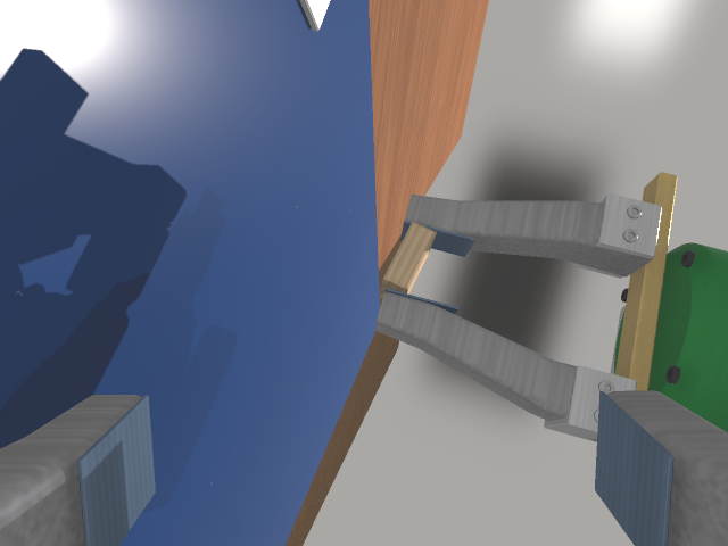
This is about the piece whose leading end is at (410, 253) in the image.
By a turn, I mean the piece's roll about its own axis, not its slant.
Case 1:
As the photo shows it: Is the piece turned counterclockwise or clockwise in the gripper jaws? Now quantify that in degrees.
11° clockwise
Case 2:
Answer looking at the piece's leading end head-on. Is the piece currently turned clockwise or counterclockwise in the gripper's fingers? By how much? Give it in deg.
11° clockwise
